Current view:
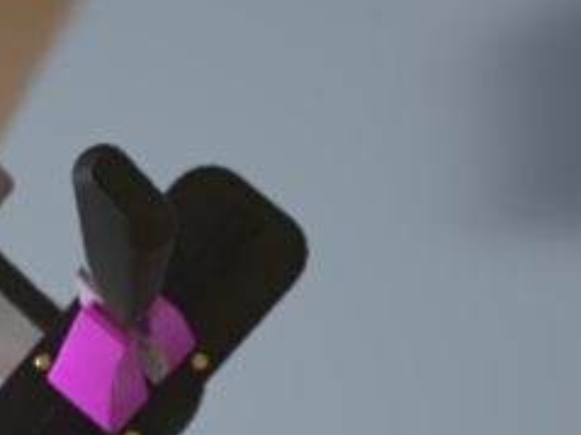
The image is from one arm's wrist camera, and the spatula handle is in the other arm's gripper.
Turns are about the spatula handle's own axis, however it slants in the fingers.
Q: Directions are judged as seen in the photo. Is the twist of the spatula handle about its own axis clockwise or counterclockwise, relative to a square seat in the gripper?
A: Clockwise
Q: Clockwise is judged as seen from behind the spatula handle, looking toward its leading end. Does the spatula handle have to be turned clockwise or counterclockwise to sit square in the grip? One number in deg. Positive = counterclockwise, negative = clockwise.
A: -7
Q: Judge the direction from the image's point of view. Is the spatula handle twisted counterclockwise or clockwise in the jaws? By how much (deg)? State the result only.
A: Clockwise, 7°
